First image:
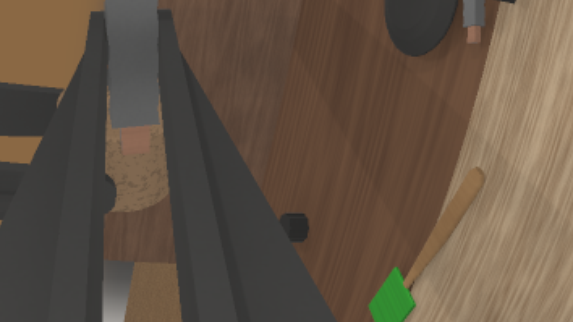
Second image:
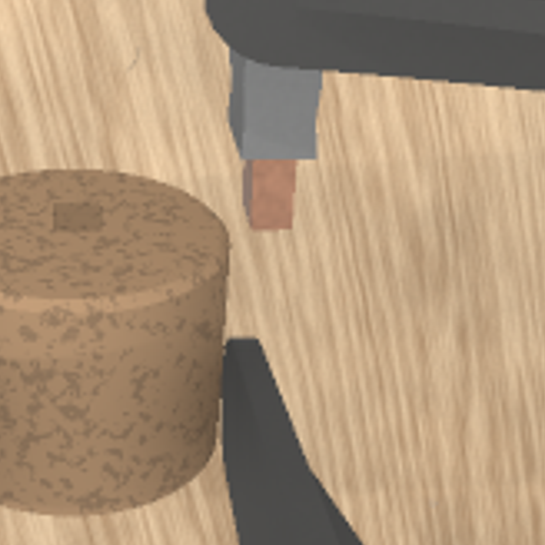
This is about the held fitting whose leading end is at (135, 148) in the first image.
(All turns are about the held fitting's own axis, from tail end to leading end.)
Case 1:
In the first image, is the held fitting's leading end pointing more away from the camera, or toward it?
away
